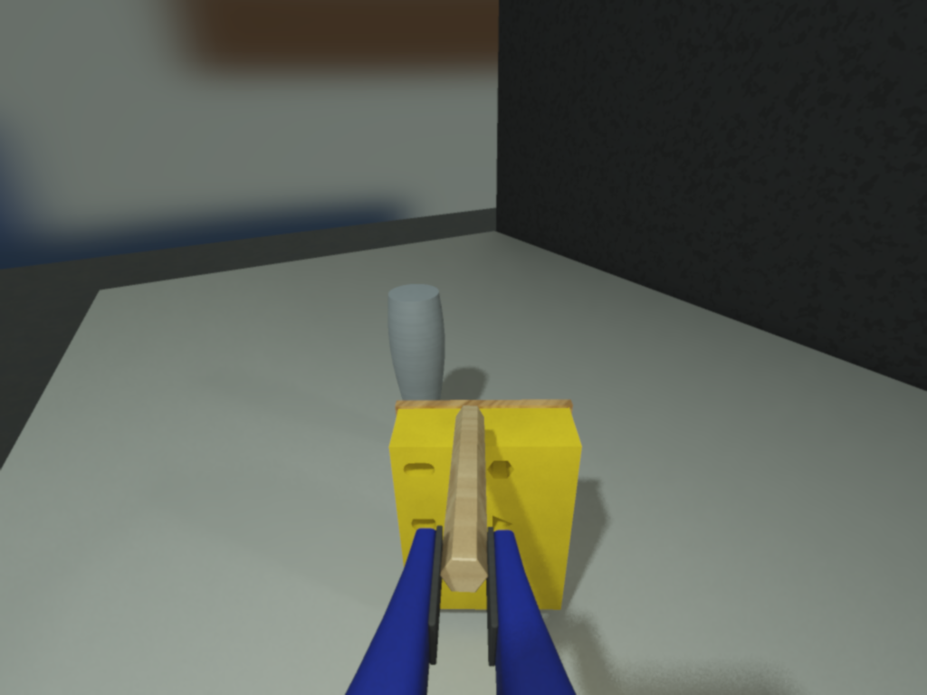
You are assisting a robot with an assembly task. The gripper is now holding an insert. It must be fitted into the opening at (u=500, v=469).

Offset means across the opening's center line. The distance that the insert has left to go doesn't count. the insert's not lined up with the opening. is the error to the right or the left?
to the left
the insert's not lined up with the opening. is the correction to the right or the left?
to the right
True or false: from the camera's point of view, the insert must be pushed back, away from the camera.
True
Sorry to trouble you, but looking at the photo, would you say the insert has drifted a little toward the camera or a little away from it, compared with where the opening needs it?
toward
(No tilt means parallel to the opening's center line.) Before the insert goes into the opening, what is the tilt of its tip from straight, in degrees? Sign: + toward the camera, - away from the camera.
-9.1°
